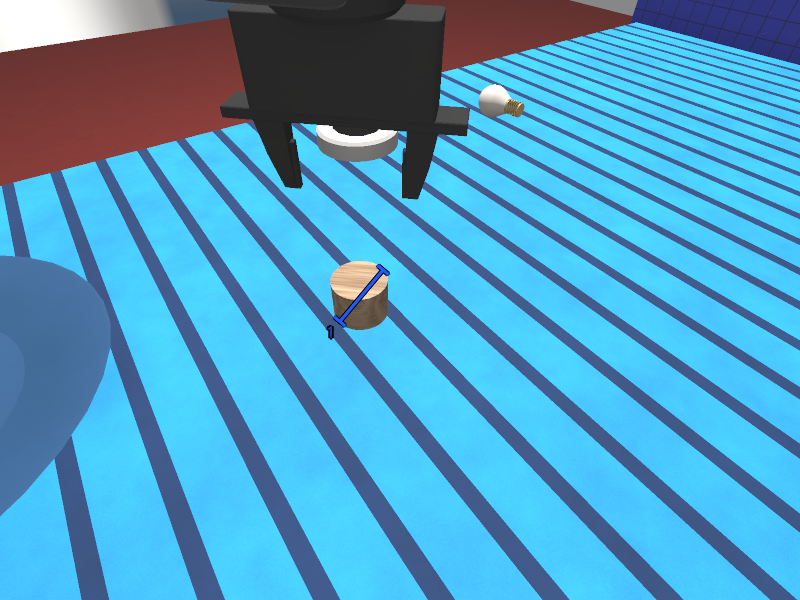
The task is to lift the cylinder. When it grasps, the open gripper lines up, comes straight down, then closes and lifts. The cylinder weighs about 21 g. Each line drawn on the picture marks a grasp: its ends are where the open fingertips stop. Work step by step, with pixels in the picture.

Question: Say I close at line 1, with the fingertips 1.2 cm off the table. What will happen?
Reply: Open fingertips: [339, 321] and [383, 269]
Way in: clear.
The fingers overlap it by 1.7 cm from their tips.
Width at the pads: 3.8 cm
Once gripped, the pads press on it head-on.
Weight: about 21 g
Center of mass: [360, 295], 0.0 cm horizontally from the middle of where it's gripped
The pads can hold that.
Answer: It's held firmly, and lifts cleanly.
